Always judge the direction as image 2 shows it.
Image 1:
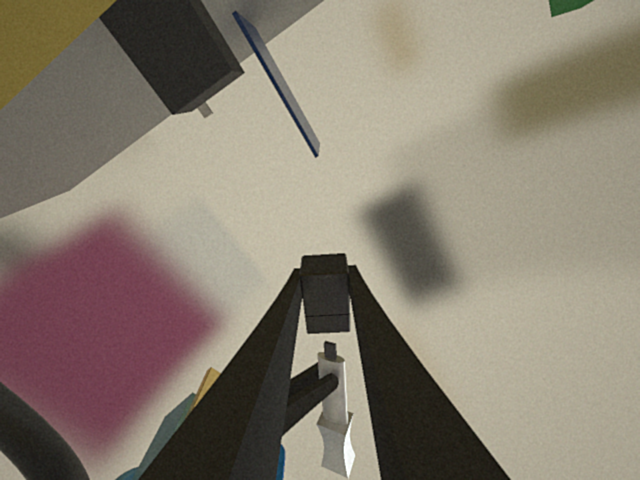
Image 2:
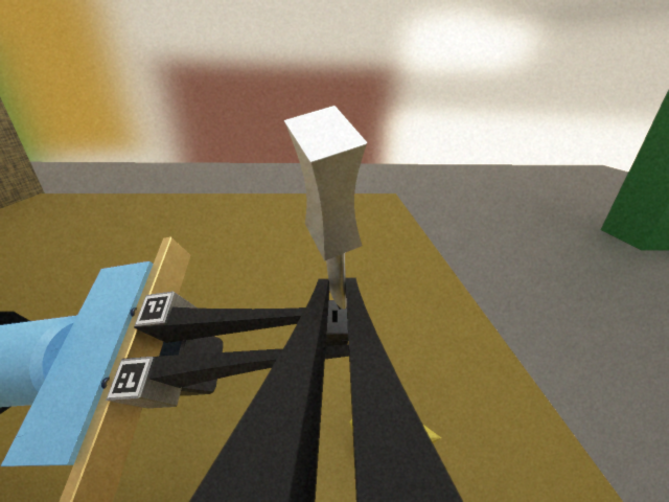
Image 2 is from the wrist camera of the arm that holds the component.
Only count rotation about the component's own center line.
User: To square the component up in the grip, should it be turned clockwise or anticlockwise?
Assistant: clockwise
